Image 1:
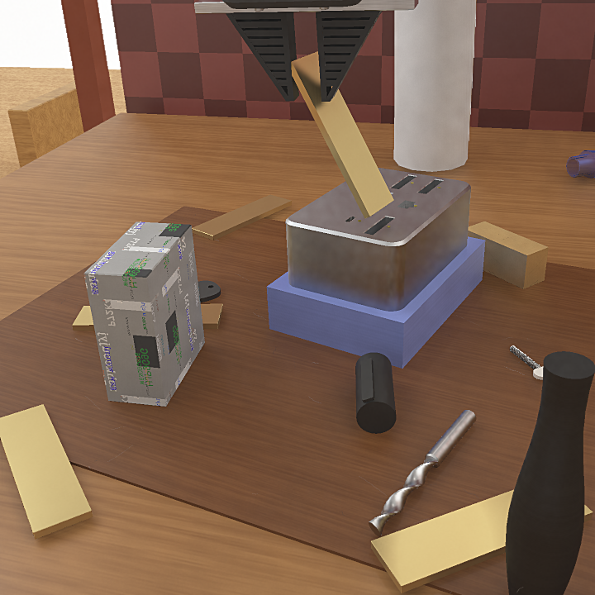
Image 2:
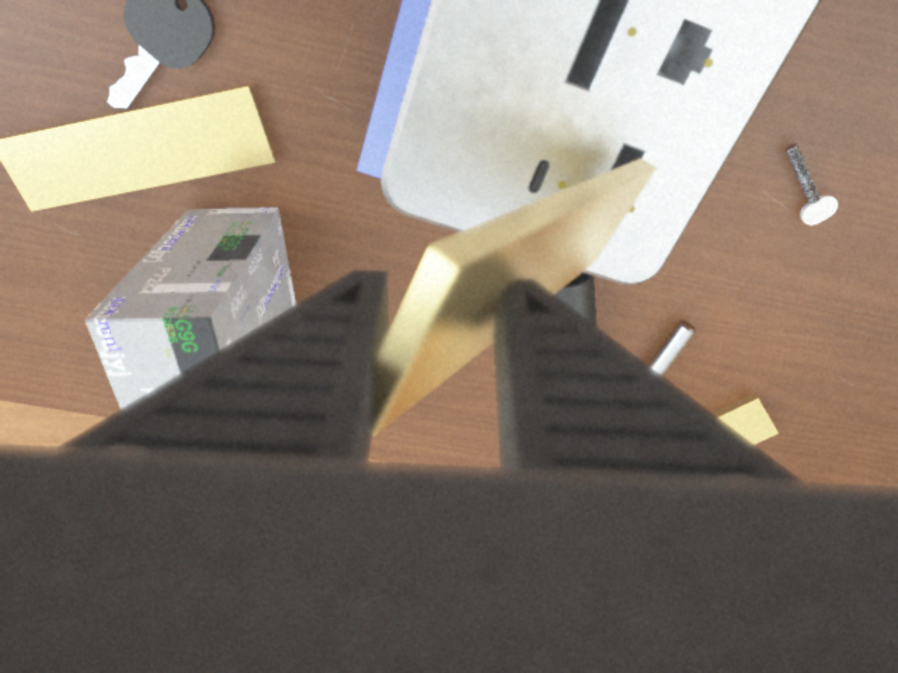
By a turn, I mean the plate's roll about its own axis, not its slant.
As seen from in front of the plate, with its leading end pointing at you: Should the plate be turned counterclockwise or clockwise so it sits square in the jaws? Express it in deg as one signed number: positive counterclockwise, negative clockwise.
-24

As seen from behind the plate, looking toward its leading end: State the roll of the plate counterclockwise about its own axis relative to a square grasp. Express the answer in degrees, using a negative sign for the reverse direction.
-24

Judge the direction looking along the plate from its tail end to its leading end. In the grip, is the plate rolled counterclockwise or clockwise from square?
clockwise

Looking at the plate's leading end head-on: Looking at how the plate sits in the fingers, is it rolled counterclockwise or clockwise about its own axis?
counterclockwise

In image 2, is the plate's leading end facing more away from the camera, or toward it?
away
